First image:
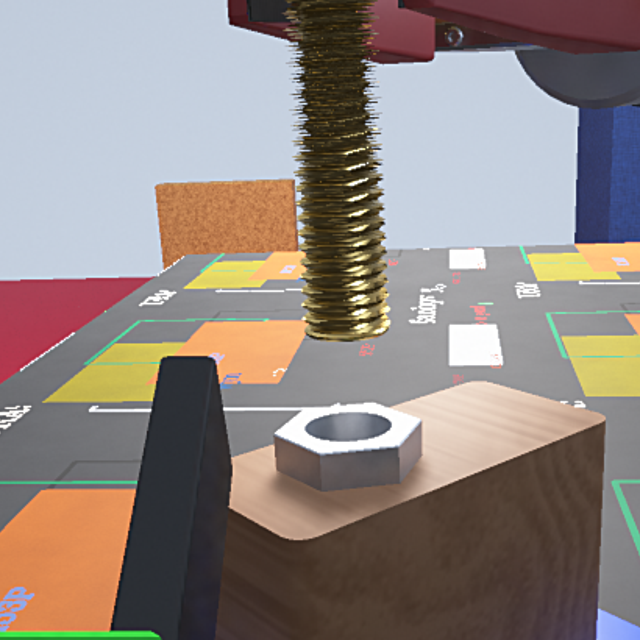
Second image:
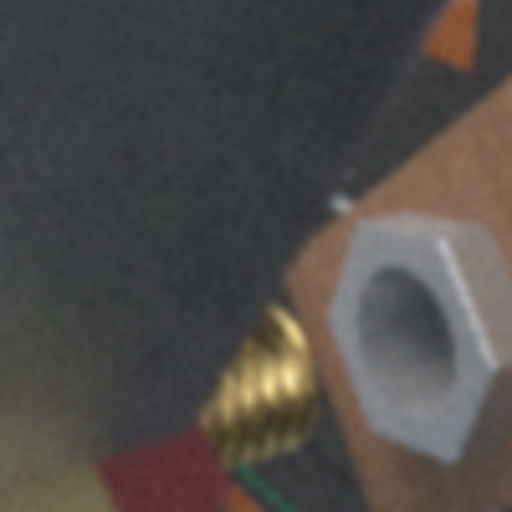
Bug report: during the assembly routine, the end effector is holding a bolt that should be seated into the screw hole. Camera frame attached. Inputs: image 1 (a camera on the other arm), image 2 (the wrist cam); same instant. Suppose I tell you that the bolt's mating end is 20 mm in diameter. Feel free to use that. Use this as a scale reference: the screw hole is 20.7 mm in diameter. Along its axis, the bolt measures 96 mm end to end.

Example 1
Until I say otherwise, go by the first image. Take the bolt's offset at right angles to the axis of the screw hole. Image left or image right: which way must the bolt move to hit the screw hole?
Image left
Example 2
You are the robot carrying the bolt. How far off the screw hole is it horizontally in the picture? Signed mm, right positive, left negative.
+0.7 mm
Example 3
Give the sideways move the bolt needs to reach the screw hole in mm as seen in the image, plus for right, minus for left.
-0.7 mm
